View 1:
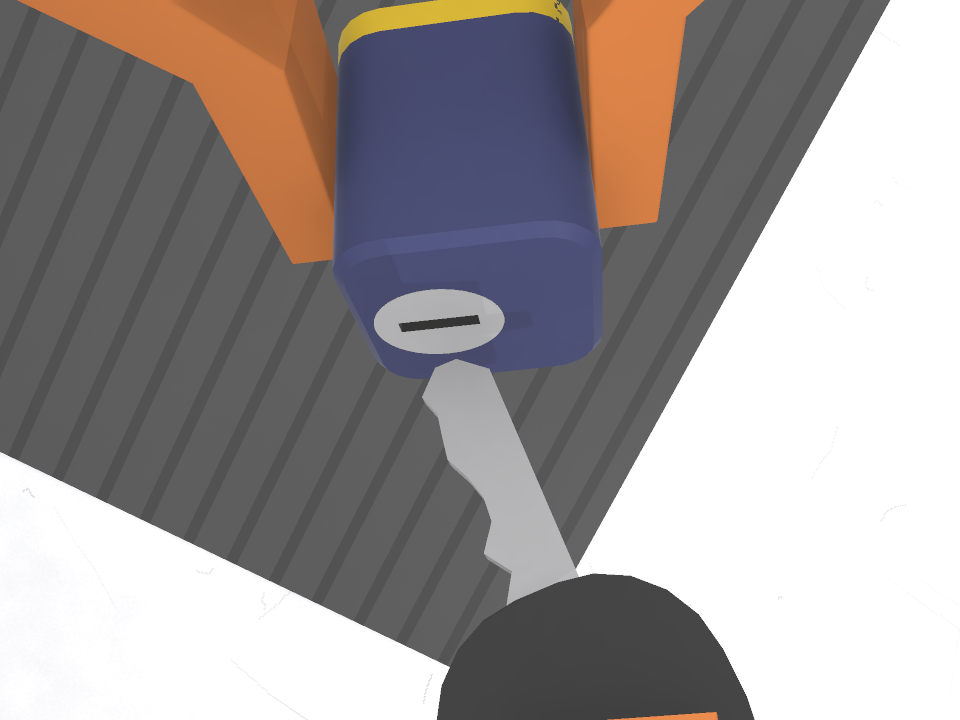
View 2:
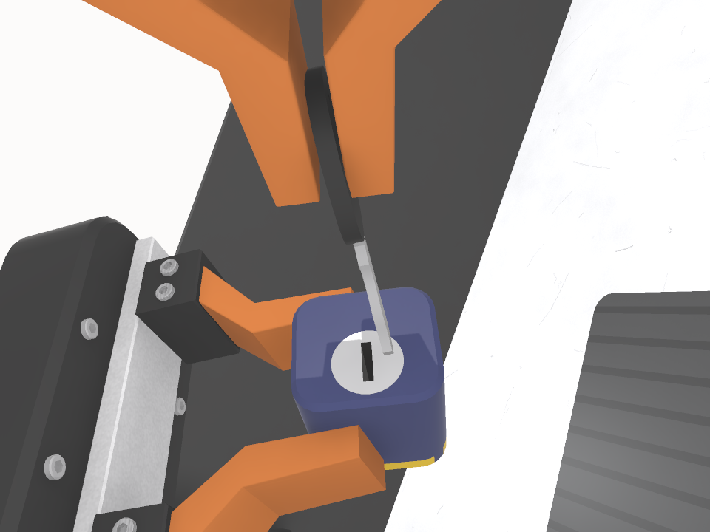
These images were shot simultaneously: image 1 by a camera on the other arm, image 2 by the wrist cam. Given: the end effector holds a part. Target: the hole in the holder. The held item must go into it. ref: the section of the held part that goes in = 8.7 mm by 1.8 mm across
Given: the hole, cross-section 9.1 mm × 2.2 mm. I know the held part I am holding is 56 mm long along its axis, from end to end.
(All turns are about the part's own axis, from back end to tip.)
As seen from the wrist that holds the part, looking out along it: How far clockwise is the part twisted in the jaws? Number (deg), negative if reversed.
-3
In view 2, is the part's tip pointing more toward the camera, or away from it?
Away
